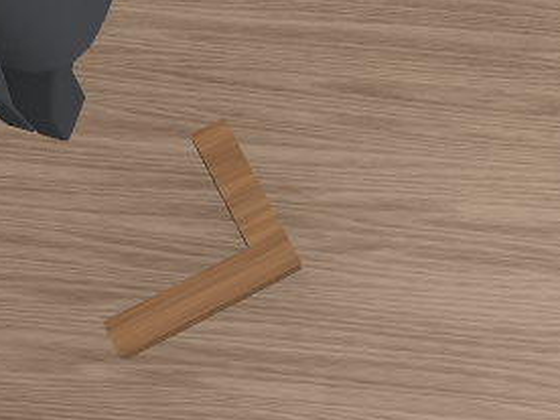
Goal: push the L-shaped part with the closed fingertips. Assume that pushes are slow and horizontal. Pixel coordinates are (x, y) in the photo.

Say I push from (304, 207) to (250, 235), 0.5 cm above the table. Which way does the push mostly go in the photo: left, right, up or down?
left

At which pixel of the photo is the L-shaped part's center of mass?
(218, 250)

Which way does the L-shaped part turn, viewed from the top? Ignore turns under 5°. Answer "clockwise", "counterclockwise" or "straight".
straight
